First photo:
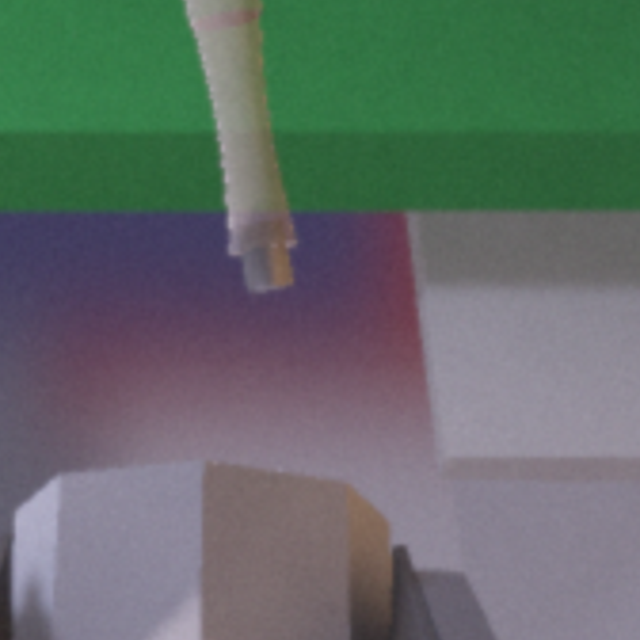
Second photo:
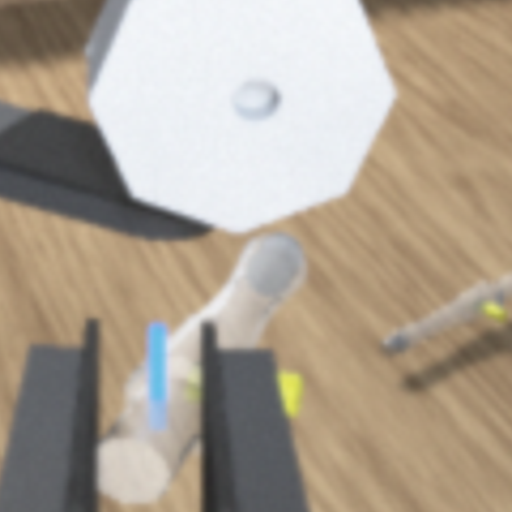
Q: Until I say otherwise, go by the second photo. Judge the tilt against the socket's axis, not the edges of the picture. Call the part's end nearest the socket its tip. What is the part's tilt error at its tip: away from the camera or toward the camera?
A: The tip is off by 15° away from the camera.

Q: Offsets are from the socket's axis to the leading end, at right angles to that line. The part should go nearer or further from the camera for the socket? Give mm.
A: Nearer, 6.9 mm.

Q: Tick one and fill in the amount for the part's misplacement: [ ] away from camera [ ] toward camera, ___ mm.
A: Away from camera, 6.9 mm

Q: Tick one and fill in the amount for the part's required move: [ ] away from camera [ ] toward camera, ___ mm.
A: Toward camera, 6.9 mm

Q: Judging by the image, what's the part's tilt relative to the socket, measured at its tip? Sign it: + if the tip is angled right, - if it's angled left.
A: 16°

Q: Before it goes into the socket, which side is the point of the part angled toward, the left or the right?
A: It's angled toward the right.

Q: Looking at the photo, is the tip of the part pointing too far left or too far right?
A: It's pointing too far right.
